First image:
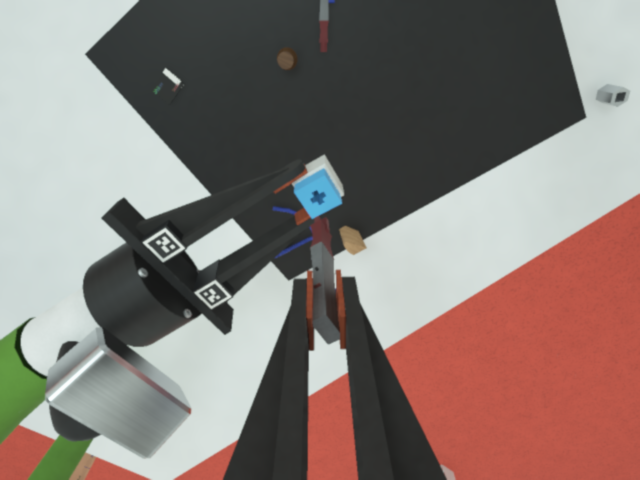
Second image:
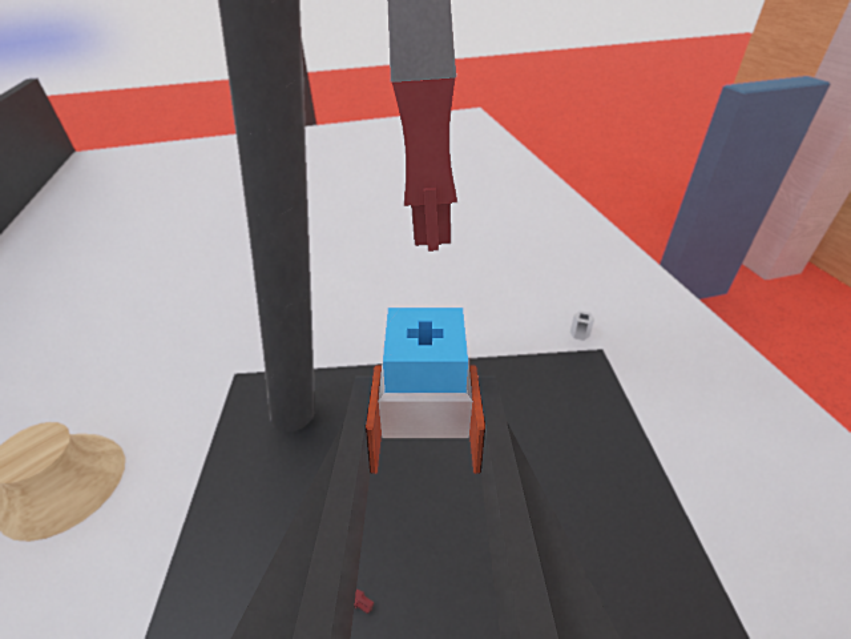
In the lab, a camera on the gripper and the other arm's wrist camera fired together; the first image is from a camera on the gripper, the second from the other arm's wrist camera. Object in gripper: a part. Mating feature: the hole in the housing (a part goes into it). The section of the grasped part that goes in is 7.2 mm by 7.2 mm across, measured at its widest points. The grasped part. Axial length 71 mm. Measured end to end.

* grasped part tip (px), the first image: (320, 222)
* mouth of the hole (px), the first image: (318, 197)
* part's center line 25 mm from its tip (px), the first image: (322, 248)
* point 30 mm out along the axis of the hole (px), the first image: (318, 227)
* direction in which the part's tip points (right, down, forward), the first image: [-0.02, -0.47, 0.88]
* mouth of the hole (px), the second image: (425, 332)
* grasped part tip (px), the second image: (432, 242)
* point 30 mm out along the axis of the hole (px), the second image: (425, 211)
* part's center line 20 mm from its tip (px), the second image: (426, 136)
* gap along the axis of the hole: 23 mm
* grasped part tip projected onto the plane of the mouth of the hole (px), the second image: (431, 332)
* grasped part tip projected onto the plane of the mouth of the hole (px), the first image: (319, 199)

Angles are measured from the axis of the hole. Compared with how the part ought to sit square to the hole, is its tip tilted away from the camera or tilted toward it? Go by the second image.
Toward it

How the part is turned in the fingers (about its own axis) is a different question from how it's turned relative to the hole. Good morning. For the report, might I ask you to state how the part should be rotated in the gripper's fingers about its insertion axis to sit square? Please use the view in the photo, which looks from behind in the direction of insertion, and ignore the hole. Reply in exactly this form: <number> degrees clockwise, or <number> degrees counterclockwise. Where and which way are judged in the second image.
29 degrees clockwise

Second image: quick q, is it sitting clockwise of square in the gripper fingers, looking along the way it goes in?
no

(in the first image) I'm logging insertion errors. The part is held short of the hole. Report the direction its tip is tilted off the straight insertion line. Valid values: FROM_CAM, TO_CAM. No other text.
FROM_CAM
